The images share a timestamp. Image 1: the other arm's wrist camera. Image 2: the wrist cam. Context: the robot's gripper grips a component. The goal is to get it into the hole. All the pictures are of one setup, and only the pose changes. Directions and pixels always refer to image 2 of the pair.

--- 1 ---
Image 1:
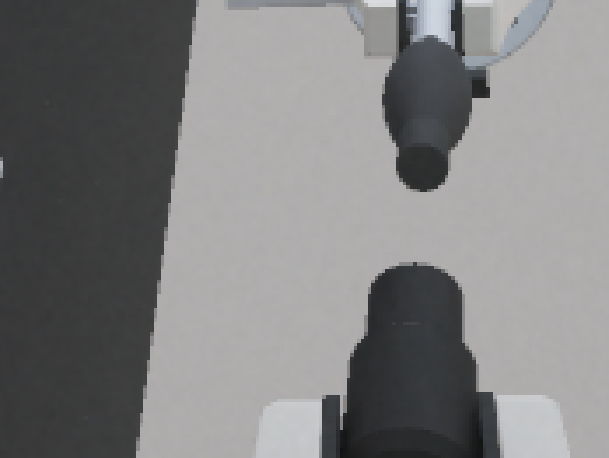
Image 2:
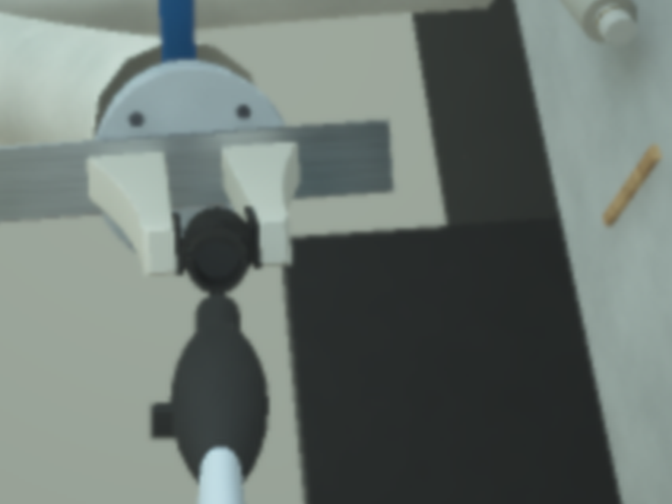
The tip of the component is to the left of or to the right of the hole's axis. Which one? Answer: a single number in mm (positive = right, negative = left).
+0.1
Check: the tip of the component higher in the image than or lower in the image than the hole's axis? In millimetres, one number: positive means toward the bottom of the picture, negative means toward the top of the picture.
+2.2
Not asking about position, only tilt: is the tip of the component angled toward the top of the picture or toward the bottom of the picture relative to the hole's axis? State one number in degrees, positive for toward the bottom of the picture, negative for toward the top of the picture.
-14.6
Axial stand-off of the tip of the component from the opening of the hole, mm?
25.0 mm

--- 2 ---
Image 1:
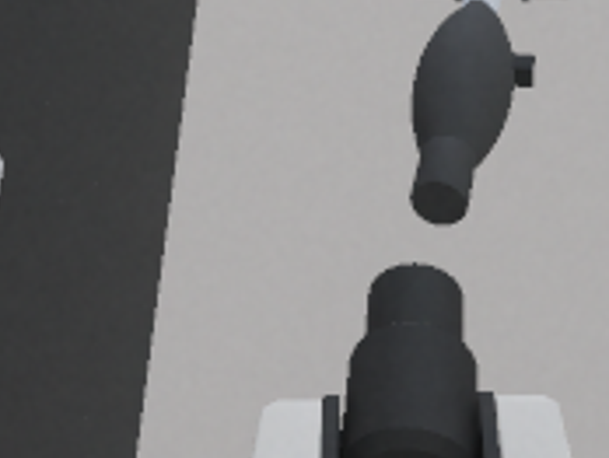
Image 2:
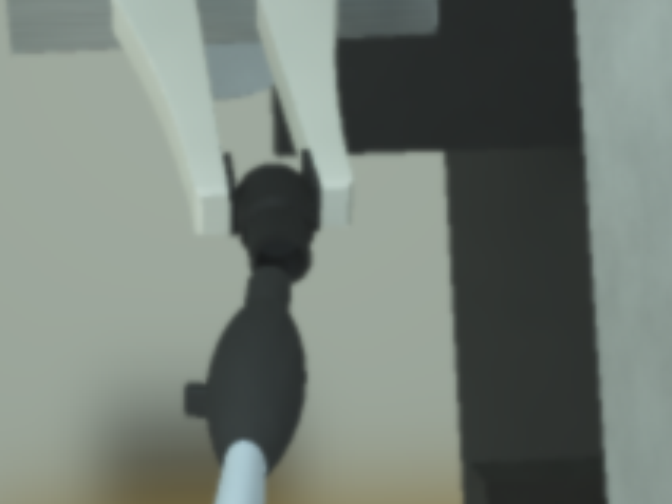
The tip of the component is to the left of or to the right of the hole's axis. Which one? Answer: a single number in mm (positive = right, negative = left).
-2.2
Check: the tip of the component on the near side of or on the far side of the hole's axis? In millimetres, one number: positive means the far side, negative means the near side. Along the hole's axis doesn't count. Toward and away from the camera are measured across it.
-3.6
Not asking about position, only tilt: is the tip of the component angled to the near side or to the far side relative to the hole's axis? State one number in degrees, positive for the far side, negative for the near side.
+1.0
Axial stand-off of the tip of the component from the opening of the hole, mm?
12.1 mm

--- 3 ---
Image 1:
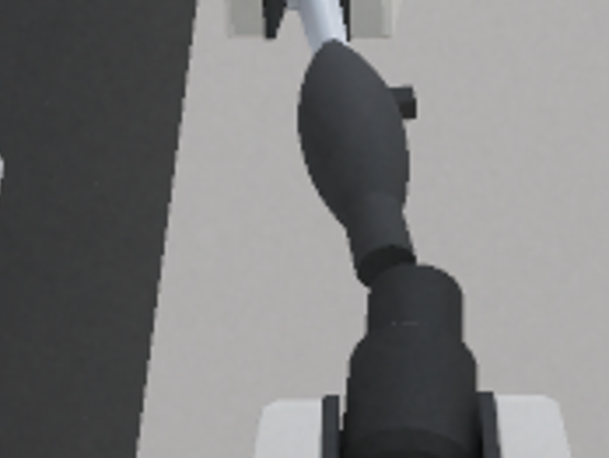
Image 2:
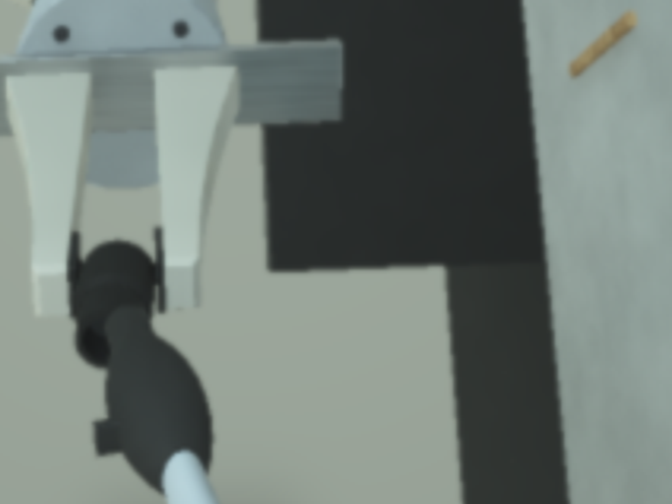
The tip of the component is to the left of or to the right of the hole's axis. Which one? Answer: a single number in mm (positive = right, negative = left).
+2.8
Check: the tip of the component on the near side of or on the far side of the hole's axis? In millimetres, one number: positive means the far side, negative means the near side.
-4.1
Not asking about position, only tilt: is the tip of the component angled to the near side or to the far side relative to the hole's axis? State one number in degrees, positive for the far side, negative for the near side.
+3.4
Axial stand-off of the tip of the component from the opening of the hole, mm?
1.2 mm
